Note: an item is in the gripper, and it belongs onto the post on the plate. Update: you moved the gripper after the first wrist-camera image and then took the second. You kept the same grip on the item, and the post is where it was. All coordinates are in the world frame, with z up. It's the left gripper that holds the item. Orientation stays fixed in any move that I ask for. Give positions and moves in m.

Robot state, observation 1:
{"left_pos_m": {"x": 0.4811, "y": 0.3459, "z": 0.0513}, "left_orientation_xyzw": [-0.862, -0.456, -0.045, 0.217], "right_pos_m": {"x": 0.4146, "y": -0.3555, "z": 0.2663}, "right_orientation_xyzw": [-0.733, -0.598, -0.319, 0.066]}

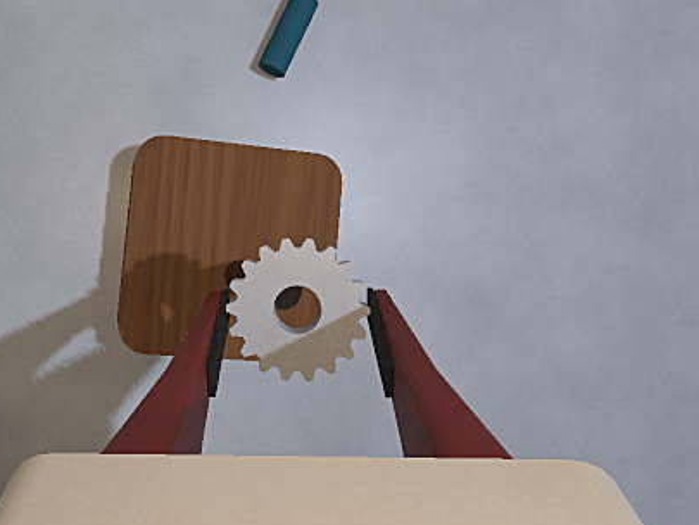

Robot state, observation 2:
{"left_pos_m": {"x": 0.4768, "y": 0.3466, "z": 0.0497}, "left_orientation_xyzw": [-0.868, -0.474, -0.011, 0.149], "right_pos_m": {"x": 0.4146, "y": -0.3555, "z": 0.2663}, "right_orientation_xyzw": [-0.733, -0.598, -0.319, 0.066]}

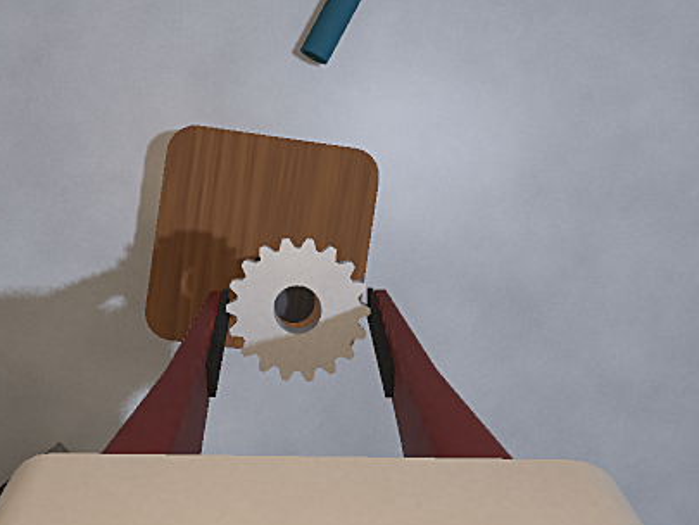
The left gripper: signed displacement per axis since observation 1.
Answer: {"x": -0.0043, "y": 0.0007, "z": -0.0016}
